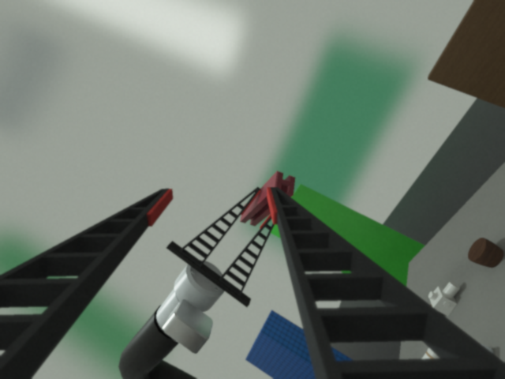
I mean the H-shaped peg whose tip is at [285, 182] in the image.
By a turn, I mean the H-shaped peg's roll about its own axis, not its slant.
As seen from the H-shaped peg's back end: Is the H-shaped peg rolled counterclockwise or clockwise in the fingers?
clockwise
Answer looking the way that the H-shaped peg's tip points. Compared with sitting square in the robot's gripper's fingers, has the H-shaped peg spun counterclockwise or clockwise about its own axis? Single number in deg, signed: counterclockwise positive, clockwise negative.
-22.1
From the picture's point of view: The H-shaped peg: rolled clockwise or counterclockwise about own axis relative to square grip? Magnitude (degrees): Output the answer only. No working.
22.1° counterclockwise
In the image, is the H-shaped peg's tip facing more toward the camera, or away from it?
toward
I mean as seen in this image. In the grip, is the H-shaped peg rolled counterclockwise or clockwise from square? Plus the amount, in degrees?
22.1° counterclockwise
